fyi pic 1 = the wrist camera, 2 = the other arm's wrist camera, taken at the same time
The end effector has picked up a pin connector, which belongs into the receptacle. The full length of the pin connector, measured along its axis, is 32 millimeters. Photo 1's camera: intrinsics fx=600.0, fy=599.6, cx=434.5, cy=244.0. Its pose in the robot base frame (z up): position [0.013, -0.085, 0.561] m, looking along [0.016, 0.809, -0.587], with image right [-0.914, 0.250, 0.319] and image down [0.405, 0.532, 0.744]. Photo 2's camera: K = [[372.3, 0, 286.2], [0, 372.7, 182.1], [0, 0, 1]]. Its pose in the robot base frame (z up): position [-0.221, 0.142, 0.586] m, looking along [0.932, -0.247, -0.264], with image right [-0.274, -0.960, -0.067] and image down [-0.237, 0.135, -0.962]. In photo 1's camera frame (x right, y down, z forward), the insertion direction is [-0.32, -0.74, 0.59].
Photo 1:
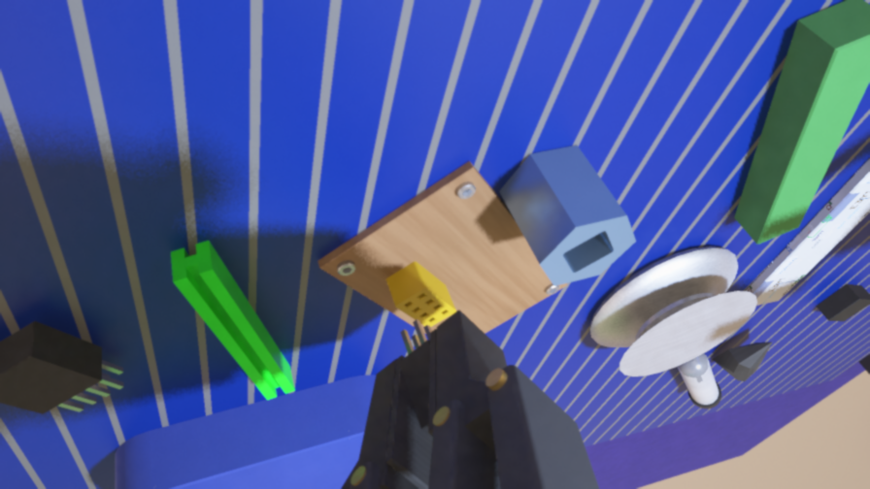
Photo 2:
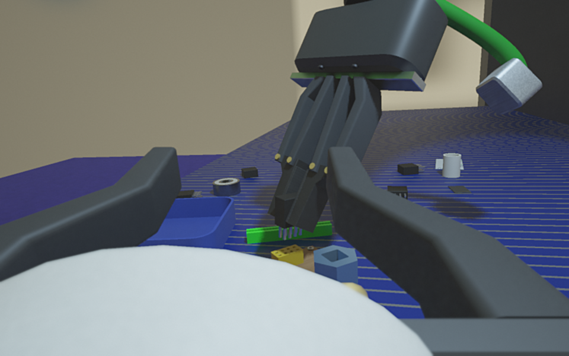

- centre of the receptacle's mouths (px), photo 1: [427, 308]
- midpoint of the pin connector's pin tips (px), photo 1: [425, 333]
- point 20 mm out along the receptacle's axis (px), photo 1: [447, 363]
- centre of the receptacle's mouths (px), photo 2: [287, 250]
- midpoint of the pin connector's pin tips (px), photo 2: [290, 235]
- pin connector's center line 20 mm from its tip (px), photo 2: [290, 210]
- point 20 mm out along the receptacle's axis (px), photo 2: [285, 225]
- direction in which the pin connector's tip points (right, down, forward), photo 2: [-0.02, 0.97, 0.26]
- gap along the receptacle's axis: 10.2 mm
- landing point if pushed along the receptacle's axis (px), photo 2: [291, 248]
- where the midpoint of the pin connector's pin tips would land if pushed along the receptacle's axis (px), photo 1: [415, 306]
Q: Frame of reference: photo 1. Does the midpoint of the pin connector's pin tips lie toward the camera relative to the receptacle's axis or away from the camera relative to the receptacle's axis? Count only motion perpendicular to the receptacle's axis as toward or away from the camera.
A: toward
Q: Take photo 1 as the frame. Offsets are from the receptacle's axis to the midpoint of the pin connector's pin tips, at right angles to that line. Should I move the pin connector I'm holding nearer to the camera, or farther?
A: I should move it farther.
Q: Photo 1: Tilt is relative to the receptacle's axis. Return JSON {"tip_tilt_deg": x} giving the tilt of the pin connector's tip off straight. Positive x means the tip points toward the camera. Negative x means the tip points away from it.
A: {"tip_tilt_deg": -5.1}
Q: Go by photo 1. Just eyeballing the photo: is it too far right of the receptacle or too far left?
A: It's too far left.
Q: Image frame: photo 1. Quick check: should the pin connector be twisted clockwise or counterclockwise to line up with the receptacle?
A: clockwise
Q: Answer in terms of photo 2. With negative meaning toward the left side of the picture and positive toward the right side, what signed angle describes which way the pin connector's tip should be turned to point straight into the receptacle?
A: +5.1°
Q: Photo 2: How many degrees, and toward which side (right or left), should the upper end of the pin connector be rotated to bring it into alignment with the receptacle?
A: 5.1° to the left
